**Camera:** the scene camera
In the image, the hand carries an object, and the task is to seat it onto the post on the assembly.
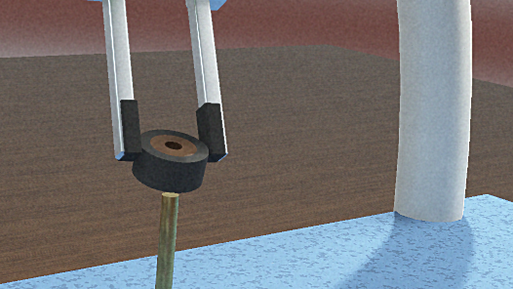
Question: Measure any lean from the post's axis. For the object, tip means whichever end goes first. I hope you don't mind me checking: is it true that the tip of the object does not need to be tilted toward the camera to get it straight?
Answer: No
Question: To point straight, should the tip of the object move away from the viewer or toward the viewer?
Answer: toward
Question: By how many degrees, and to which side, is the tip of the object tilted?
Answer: 7° to the left
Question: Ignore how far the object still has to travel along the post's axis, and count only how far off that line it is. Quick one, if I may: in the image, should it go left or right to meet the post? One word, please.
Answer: right
